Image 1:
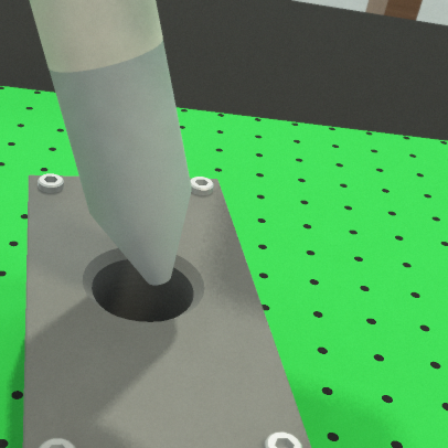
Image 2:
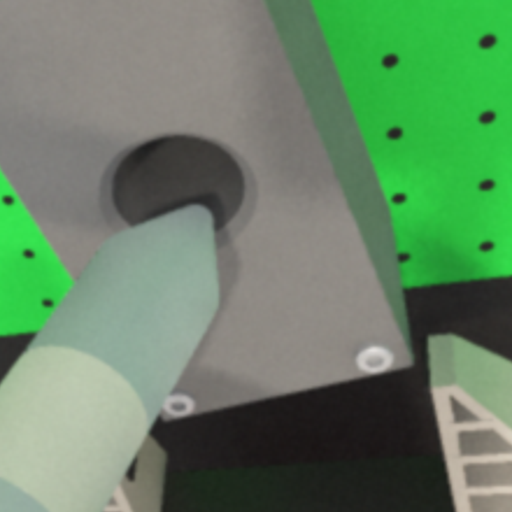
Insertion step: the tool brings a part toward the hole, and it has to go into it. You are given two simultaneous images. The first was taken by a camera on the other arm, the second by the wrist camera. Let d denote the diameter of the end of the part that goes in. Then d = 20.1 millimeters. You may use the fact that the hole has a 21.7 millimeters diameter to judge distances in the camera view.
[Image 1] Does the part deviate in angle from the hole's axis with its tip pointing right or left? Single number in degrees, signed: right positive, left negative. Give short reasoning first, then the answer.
Tip at (159, 278)
50 mm back along its center line: (98, 25)
If it were straight, that would be at (189, 30)
The difference has a component of 92.4 px left
At about 6.11 px/mm, that's 92.4 / 6.11 = 15.1 mm
Its rear end leans asin(15.1 / 50) = 18° that way, so its tip points right
Final answer: 18
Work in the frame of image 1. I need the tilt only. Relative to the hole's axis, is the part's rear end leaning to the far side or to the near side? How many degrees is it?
7° to the far side
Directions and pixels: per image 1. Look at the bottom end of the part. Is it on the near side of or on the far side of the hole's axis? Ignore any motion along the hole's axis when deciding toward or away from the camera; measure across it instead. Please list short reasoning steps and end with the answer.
Image 1: tip at (159, 278), hole at (143, 281)
Image 2: tip at (197, 217), hole at (176, 198)
Let g be the gap along the axis, d the offset away from image 1's camera, and s the offset to the right in image 1
s ≈ 3.1 mm
In image 1 it looks 1.0 mm out along the axis: 0.79 g + 0.61 d - 0.01 s = 1.0
In image 2 it looks 3.0 mm out along the axis: 0.6 g - 0.77 d - 0.22 s = 3.0
Solving: g = 3.1 mm, d = -2.4 mm
Final answer: Near side
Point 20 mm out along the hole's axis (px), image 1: (152, 199)
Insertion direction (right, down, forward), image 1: [-0.08, 0.74, 0.66]
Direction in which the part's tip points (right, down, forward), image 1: [0.21, 0.81, 0.54]
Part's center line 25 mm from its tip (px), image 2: (137, 311)
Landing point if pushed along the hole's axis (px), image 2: (198, 205)
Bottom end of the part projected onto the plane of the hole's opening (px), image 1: (157, 290)
